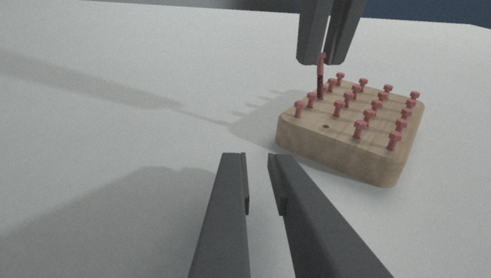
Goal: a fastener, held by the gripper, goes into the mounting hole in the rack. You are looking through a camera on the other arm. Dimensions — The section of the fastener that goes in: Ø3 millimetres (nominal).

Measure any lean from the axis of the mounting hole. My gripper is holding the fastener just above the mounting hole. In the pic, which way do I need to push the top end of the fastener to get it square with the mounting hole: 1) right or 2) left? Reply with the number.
1

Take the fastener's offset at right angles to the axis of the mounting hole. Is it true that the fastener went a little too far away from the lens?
Yes

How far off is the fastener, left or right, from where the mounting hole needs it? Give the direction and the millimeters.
5.5 mm left

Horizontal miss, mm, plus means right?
-5.5 mm

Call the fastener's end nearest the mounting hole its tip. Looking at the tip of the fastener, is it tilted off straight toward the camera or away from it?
Toward

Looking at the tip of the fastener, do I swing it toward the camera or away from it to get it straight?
Away

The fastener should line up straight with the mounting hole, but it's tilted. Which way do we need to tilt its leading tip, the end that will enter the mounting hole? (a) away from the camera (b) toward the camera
a
